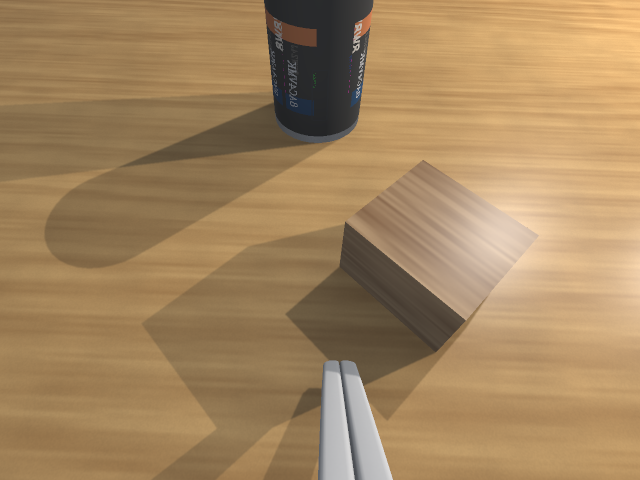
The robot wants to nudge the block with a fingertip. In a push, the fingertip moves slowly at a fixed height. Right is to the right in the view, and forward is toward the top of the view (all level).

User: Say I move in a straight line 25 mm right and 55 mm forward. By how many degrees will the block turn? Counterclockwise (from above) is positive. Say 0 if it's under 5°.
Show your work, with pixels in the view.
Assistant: The push goes from [339, 365] to [389, 243].
In the view, it goes mostly up.
The center of mass is at [429, 252]. Projected to the push's height, it's at [424, 262].
The push's line passes left of the center of mass.
Pushing up, left of the center of mass, turns it clockwise.
Answer: -29

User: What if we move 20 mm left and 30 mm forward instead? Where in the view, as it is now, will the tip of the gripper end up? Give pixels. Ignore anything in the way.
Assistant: [288, 293]
